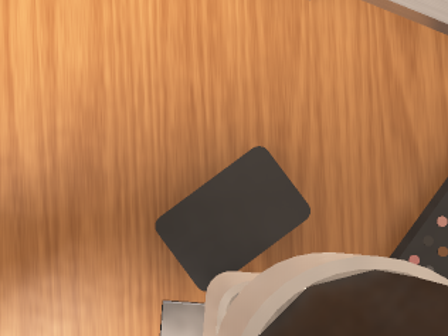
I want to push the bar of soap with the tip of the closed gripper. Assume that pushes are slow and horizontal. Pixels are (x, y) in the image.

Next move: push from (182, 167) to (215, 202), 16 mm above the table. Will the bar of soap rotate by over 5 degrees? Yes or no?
No
